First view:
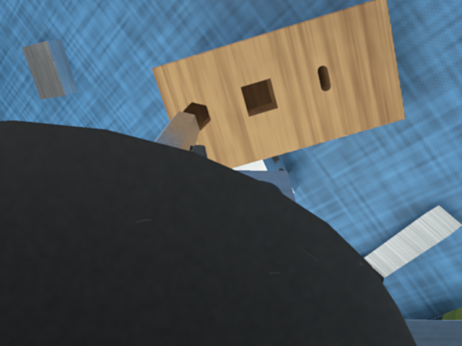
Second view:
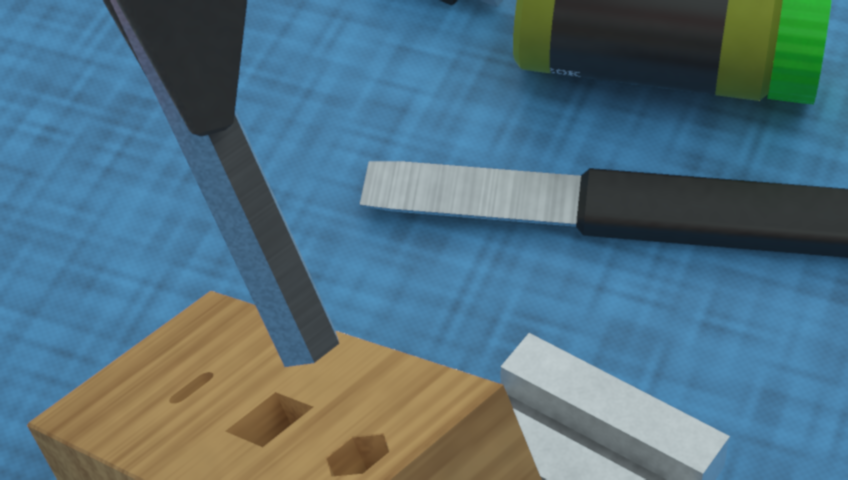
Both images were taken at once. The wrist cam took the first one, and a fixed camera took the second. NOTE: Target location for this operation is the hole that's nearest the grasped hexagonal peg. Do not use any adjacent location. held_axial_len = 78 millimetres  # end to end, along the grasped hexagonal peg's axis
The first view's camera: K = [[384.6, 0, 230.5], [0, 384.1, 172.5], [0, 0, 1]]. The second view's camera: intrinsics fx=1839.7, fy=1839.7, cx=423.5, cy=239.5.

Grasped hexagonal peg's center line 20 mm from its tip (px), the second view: (265, 253)
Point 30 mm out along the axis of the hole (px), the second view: (296, 321)
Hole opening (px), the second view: (357, 454)
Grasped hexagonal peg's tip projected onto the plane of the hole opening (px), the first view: (189, 116)
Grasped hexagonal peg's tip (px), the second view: (310, 347)

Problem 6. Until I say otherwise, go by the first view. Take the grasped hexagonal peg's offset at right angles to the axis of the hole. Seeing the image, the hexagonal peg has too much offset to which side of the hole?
The left
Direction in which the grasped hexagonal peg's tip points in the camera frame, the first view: [-0.03, -0.29, 0.96]
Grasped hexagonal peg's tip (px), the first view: (184, 126)
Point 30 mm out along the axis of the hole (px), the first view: (190, 129)
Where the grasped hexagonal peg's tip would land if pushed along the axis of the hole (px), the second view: (362, 461)
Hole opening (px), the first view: (196, 116)

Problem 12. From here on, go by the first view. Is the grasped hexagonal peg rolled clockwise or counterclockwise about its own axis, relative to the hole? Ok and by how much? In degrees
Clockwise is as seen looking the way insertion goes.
0°
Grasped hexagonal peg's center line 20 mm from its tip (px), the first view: (178, 137)
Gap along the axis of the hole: 25.6 mm
